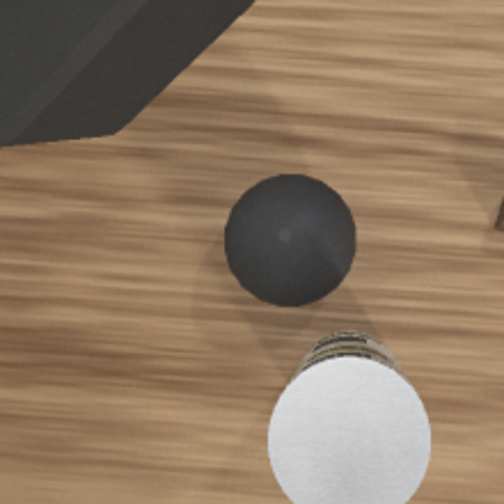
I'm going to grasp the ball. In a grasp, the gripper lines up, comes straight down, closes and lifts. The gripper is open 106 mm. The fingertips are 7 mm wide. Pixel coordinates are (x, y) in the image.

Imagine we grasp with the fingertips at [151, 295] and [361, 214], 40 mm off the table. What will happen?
It's held firmly, and lifts cleanly.
